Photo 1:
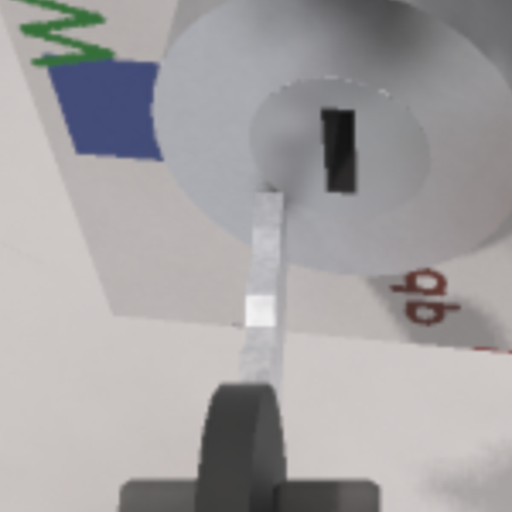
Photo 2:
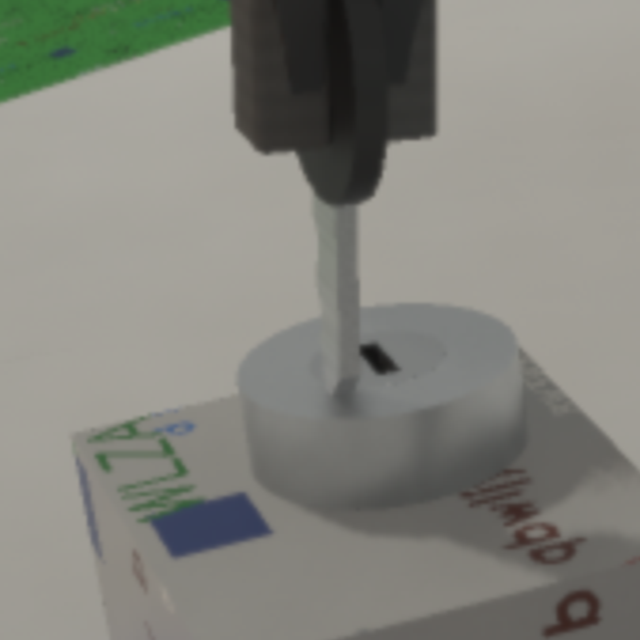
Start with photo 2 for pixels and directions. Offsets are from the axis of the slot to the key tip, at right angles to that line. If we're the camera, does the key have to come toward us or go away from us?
away from us
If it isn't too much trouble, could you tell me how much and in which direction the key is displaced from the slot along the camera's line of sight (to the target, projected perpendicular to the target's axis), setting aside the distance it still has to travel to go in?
7.4 mm toward the camera
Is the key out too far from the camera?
No
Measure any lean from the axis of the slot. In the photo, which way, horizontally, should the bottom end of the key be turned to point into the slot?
Right
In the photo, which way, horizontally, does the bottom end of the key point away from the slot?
Left
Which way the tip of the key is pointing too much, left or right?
It points too much to the left.
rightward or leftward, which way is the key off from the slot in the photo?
leftward
